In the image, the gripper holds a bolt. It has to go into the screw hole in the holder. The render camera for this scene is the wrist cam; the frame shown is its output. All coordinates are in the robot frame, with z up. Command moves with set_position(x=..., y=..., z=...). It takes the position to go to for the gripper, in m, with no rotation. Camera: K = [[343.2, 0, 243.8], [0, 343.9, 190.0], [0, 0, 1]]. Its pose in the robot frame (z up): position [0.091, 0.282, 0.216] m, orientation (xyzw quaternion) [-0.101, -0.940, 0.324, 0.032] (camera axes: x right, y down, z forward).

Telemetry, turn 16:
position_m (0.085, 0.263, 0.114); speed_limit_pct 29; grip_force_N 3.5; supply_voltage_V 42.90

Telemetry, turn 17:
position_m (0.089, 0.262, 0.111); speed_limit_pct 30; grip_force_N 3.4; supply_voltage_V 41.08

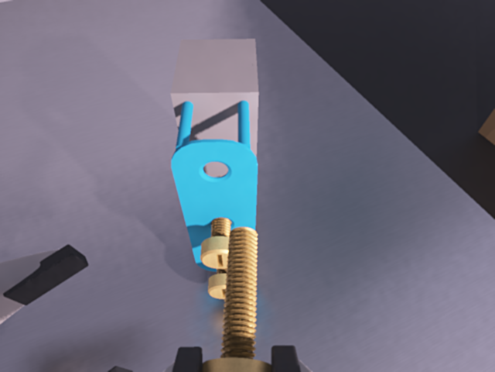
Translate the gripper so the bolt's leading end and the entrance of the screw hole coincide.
set_position(x=0.093, y=0.226, z=0.105)
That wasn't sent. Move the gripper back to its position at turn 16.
set_position(x=0.085, y=0.263, z=0.114)
